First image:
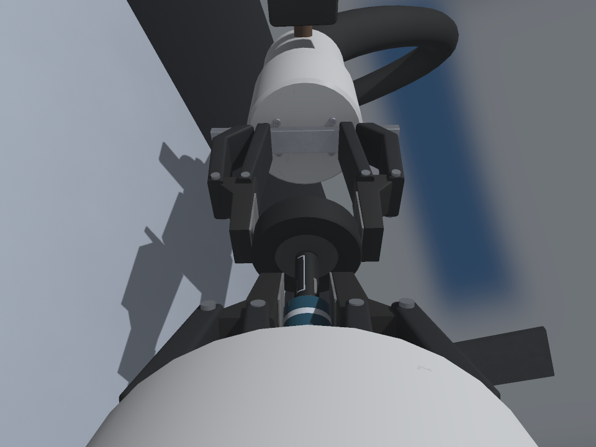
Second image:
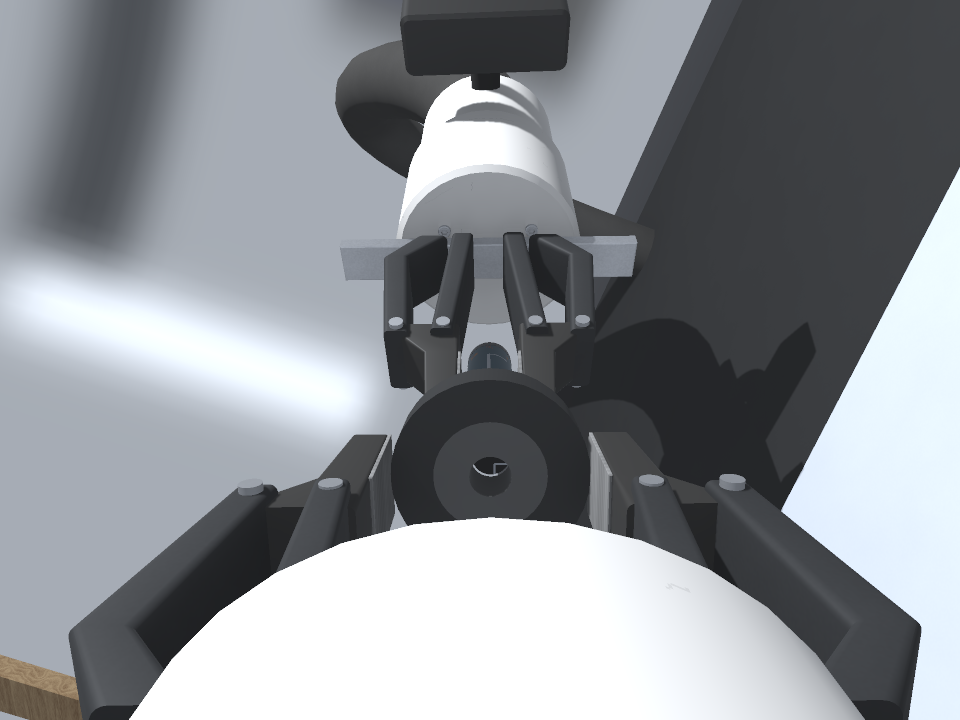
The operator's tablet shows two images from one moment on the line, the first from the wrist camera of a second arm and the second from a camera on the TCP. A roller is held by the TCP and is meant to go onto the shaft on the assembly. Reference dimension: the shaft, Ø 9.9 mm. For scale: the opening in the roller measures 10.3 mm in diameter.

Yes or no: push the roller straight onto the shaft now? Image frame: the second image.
Yes. It's lined up and straight, so slide it straight on.
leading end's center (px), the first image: [306, 258]
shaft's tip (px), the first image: [306, 260]
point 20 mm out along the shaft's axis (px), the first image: [305, 229]
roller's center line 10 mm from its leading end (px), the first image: [306, 242]
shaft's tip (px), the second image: [490, 456]
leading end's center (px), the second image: [490, 457]
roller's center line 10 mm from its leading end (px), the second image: [490, 472]
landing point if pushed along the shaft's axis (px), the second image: [490, 456]
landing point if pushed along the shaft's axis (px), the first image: [306, 260]
